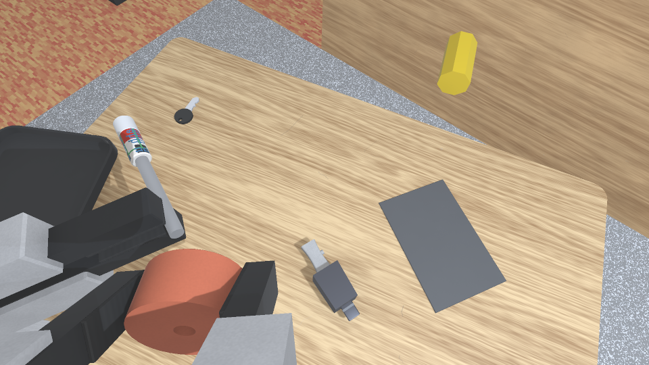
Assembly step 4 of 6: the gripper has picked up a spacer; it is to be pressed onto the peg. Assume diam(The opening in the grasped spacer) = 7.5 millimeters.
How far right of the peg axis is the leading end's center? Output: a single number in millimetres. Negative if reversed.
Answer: -0.3
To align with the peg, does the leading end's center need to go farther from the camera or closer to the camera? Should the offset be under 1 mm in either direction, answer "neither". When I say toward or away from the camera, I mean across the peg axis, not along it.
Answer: Farther
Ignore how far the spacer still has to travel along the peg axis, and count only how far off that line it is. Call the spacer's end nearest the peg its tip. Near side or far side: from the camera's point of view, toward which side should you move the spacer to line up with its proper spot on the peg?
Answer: Far side
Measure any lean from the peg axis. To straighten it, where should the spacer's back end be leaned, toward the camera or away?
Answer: It should be leaned away from the camera.
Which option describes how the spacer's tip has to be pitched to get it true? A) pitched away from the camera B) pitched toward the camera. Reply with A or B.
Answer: B
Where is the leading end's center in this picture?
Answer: [198, 279]
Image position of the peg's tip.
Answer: [177, 233]
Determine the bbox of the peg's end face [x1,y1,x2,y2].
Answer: [169, 229, 184, 238]
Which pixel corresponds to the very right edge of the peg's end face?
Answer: [184, 230]
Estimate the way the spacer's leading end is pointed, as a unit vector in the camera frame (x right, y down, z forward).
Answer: [-0.04, -0.66, 0.75]
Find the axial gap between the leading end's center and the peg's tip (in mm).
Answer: 25.7 mm
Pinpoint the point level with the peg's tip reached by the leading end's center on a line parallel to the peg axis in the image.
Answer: [174, 230]
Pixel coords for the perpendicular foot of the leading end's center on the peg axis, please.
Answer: [200, 282]
